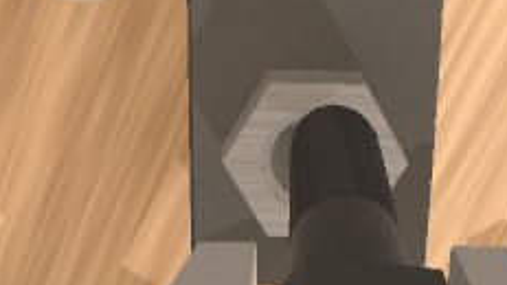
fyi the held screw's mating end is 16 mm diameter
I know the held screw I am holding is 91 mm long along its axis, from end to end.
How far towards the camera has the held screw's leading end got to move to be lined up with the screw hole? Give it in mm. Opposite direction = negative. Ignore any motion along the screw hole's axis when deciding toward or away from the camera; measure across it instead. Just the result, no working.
-5.0
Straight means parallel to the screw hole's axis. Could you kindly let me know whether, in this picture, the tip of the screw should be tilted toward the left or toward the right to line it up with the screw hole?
The tip should be tilted toward the left.
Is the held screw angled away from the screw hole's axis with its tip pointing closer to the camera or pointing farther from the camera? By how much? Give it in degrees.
Closer, 1 degree
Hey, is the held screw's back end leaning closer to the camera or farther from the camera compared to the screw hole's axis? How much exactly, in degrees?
Farther, 1 degree
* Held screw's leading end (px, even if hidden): (334, 145)
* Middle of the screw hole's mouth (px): (315, 162)
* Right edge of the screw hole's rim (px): (359, 154)
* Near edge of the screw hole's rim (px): (306, 120)
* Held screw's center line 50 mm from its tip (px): (347, 258)
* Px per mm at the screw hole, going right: 5.3
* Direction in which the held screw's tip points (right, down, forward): [0.06, -0.48, 0.87]
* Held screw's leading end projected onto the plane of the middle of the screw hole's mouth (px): (331, 133)
